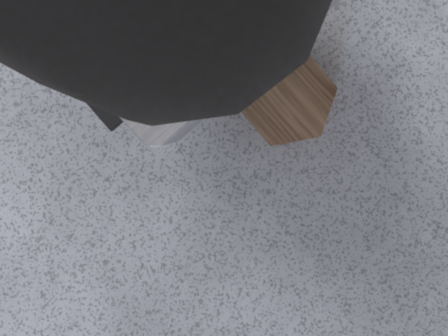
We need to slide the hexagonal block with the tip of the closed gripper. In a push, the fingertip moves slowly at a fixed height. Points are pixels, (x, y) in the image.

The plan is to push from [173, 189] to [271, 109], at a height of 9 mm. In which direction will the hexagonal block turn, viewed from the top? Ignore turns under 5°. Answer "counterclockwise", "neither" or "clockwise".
neither
